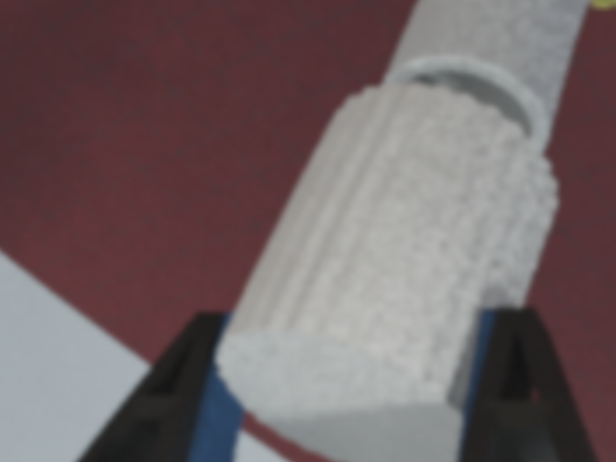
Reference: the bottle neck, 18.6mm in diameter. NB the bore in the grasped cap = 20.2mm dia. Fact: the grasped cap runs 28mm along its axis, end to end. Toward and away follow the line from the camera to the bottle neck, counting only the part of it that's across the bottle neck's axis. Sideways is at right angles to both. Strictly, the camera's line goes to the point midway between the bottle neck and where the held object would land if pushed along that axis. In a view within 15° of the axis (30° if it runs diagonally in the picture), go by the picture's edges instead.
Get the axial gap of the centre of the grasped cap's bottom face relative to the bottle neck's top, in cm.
0.67
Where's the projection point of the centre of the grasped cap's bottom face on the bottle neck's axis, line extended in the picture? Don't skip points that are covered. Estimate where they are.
(445, 171)
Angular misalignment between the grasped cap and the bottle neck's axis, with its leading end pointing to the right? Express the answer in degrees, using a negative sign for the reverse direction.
+5
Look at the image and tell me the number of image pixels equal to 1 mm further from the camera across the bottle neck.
6.3
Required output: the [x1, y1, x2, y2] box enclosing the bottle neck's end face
[377, 58, 547, 181]
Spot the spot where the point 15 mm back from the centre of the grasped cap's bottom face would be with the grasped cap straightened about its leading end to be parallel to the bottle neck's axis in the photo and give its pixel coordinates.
(404, 294)
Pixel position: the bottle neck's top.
(461, 123)
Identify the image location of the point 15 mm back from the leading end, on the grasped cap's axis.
(389, 291)
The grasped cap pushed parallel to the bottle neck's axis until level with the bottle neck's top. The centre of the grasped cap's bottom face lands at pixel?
(457, 123)
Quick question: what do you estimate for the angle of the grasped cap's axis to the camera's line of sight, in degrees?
53
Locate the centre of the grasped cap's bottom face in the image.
(441, 171)
